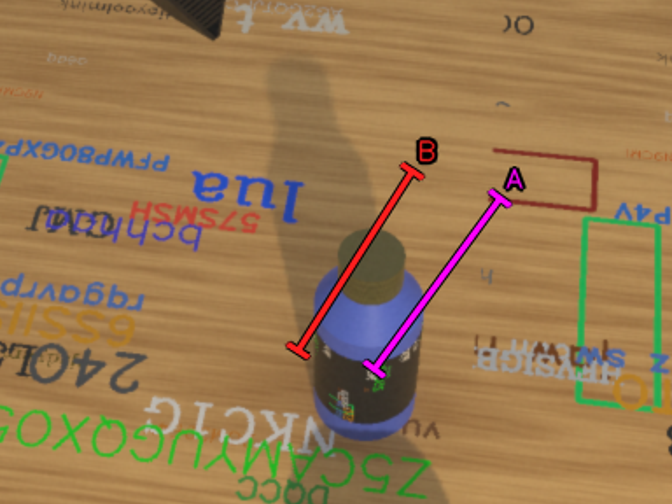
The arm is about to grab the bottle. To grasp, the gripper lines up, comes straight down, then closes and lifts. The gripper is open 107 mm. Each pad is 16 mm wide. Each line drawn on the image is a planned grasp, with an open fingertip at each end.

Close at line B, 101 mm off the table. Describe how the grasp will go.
It's held firmly, and lifts cleanly.
